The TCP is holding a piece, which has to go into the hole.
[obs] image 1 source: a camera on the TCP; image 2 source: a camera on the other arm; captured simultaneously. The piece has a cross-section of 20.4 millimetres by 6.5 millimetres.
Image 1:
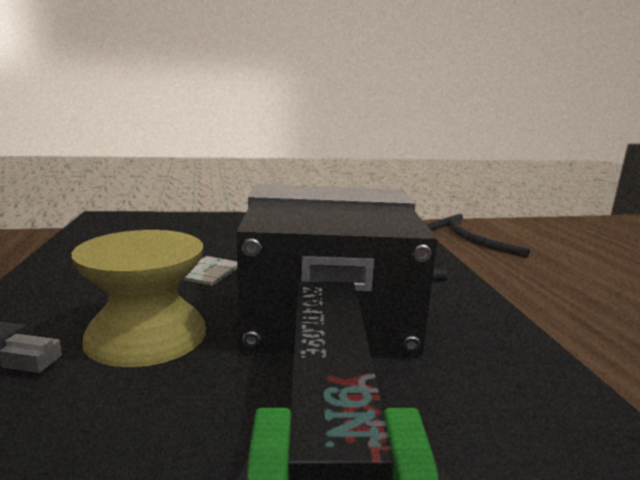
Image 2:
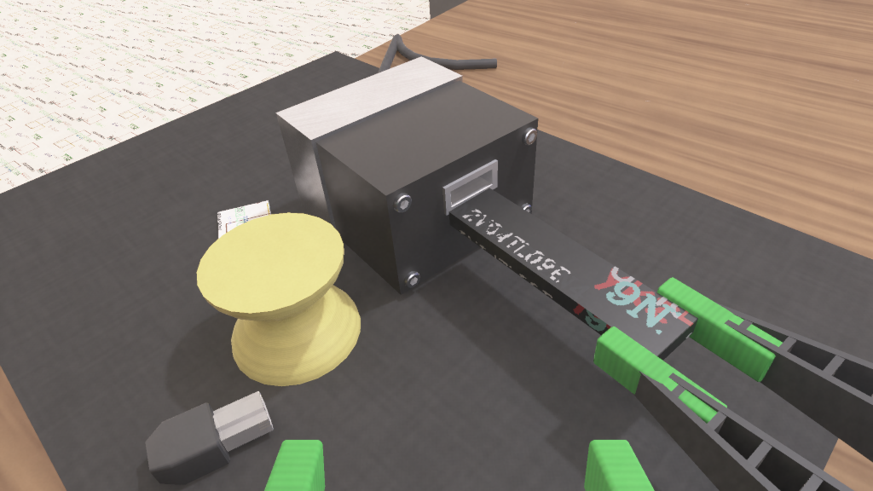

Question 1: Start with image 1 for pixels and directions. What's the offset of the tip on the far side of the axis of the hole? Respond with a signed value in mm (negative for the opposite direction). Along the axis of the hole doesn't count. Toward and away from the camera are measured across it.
4.3
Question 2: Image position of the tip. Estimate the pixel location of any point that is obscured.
(326, 289)
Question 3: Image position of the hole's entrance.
(337, 274)
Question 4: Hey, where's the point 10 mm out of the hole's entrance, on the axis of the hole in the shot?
(338, 285)
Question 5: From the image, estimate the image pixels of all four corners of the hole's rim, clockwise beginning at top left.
(309, 264), (365, 266), (364, 283), (309, 282)
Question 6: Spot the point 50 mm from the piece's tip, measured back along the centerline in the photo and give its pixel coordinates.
(332, 365)
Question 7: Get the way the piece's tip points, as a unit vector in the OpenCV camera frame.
[-0.02, -0.31, 0.95]
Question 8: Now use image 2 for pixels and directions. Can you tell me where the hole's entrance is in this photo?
(472, 187)
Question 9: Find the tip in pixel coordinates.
(469, 206)
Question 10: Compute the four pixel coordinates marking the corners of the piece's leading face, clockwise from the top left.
(448, 211), (489, 187), (489, 200), (449, 224)
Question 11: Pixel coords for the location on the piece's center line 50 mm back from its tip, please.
(571, 274)
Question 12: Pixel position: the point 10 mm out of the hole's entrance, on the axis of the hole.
(490, 199)
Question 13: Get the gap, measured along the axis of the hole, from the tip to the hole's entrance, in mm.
2.8 mm
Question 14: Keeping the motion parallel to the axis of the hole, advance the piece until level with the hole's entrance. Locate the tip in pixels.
(464, 202)
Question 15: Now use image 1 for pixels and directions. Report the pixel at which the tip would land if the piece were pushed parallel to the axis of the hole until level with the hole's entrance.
(325, 286)
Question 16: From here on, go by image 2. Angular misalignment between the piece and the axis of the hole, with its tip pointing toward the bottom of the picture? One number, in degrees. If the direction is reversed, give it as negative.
0
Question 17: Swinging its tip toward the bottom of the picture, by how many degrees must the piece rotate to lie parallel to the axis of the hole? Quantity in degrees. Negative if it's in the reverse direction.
0
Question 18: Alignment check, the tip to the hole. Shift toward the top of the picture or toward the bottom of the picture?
Up
